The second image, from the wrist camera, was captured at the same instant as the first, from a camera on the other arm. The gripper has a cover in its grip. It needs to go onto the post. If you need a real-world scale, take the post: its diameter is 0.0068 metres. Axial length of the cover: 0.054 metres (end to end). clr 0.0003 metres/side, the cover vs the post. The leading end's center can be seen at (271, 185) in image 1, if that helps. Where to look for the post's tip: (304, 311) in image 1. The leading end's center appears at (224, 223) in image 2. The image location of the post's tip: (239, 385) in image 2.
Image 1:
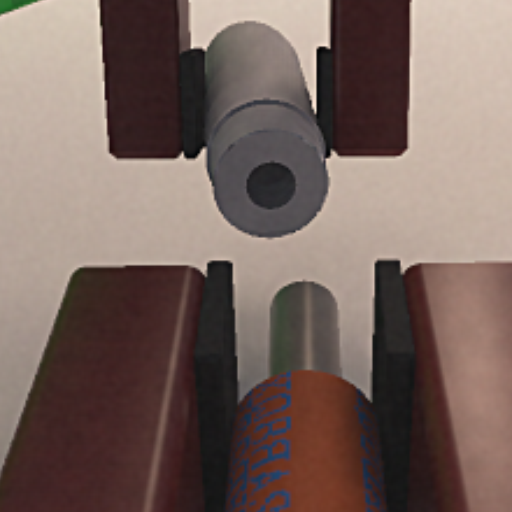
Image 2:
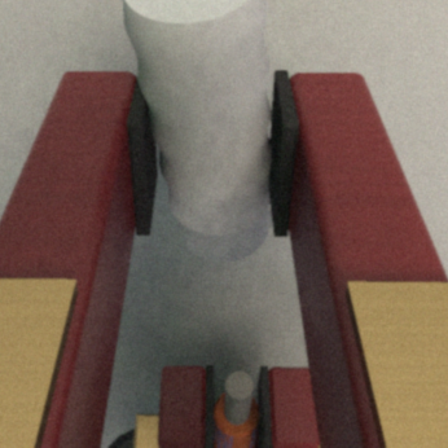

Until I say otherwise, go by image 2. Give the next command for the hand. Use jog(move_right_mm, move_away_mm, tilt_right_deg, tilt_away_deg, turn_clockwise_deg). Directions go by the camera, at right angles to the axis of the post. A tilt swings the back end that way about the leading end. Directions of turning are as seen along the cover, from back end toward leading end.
jog(5.5, -10.1, 5, 1, 0)

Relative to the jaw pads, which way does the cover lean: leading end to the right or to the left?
right
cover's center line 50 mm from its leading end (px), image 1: (250, 75)
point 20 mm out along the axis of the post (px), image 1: (303, 224)
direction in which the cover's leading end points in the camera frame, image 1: [0.09, 0.56, -0.82]
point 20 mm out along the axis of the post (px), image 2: (242, 352)
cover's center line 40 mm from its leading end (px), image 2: (202, 65)
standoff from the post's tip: 55.3 mm
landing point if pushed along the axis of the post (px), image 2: (220, 343)
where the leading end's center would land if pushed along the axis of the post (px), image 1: (260, 397)
